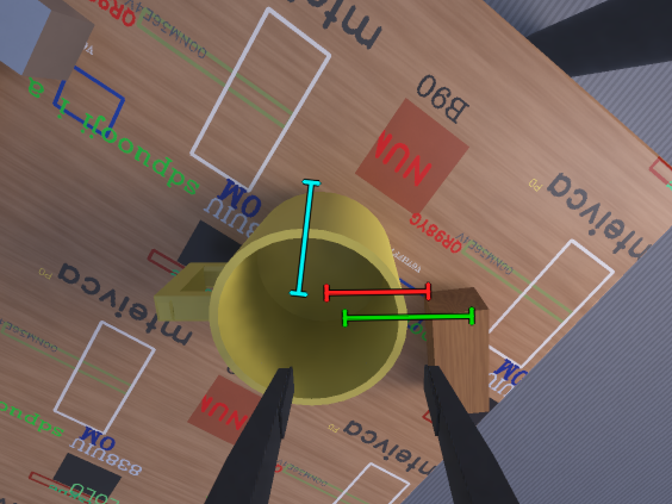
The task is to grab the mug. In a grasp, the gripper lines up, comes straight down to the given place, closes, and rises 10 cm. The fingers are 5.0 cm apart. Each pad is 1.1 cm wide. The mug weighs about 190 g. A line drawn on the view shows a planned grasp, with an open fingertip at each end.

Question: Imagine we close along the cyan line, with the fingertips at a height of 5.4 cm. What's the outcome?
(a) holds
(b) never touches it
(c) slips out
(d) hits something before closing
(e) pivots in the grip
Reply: a
